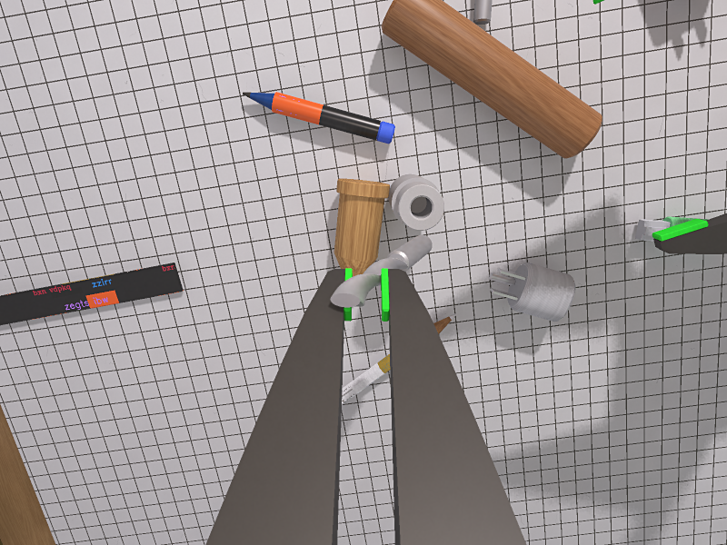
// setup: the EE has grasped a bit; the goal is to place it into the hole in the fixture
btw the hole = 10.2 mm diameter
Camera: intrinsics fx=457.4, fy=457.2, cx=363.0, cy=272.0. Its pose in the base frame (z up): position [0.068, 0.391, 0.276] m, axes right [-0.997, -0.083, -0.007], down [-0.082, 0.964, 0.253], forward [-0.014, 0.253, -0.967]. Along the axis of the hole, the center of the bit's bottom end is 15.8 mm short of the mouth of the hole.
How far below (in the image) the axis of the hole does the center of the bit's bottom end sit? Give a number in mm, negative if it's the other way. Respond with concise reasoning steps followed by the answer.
Leading end at [422, 244], hole at [421, 207]
Gap along the axis ≈ 15.8 mm
Pushed straight in, it lands at [418, 238]
Its miss has a component of 30.1 px down in the image
Scale that way ≈ 2.12 px/mm
Offset = 30.1 / 2.12 = 14.2 mm
Answer: 14.2
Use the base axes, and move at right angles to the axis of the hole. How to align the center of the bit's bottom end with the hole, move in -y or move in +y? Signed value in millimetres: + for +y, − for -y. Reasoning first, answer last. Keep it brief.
Move right ≈ 0.9 mm, along [-1.00, -0.08, 0.00]
Move down in the image ≈ -14.2 mm, along [-0.08, 1.00, 0.00]
y: 0.9 × -0.08 + -14.2 × 1.0 = -14.3 mm
Answer: -14.3
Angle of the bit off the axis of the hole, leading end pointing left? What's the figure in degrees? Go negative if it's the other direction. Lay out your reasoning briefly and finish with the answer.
Leading end at [422, 244]
50 mm back along its center line: [386, 270]
If it were straight, that would be at [440, 273]
The difference has a component of 53.0 px left
At about 2.95 px/mm, that's 53.0 / 2.95 = 18.0 mm
Its tail end leans asin(18.0 / 50) = 21° that way, so its leading end points right
Answer: -21
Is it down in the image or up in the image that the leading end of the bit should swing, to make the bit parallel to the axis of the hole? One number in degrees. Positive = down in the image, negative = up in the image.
0
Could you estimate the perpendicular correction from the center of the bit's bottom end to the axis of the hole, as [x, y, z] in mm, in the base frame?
[0.3, -14.3, 0.0]
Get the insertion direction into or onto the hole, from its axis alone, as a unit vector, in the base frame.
[0.00, 0.00, -1.00]
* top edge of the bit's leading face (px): [422, 236]
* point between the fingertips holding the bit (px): [366, 273]
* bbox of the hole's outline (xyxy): [410, 197, 432, 218]
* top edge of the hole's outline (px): [421, 196]
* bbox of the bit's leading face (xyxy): [414, 236, 430, 252]
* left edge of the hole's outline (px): [410, 207]
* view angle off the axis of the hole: 9°
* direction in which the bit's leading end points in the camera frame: [0.37, -0.23, 0.90]
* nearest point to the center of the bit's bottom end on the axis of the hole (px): [425, 212]
